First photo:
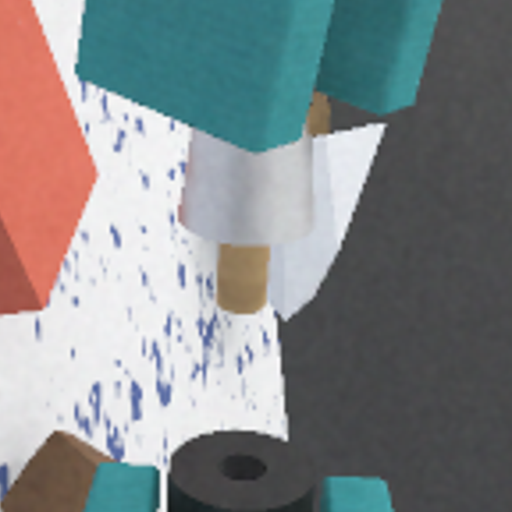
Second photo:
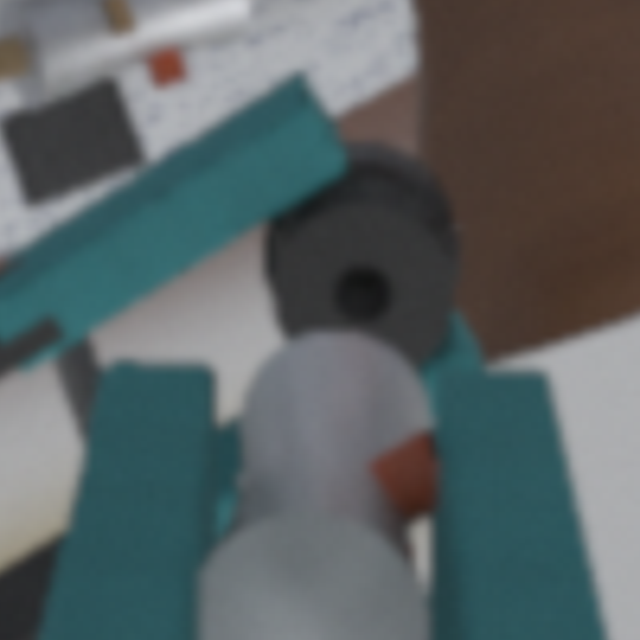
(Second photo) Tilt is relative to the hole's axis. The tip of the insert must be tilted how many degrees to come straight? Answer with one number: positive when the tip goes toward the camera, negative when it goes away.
-2°
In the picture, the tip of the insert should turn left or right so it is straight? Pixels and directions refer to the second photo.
left
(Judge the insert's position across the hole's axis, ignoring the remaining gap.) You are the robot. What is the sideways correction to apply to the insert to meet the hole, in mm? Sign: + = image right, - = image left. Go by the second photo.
+2 mm
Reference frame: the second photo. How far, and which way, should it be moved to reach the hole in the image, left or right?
2 mm right
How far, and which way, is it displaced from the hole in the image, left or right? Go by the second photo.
2 mm left
